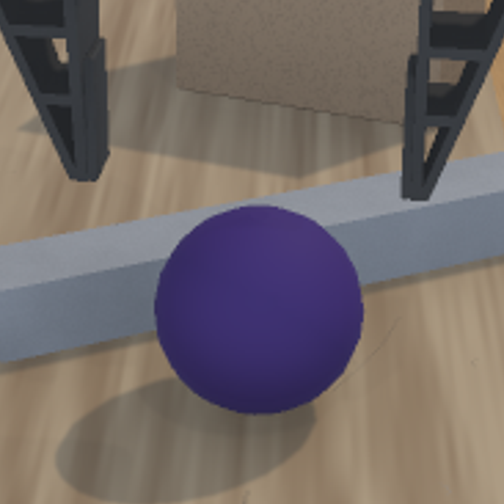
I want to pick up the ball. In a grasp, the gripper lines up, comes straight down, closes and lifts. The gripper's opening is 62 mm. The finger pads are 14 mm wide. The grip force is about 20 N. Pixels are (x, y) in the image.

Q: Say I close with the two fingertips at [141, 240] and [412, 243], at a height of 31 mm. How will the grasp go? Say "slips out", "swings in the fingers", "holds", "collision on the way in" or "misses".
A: slips out
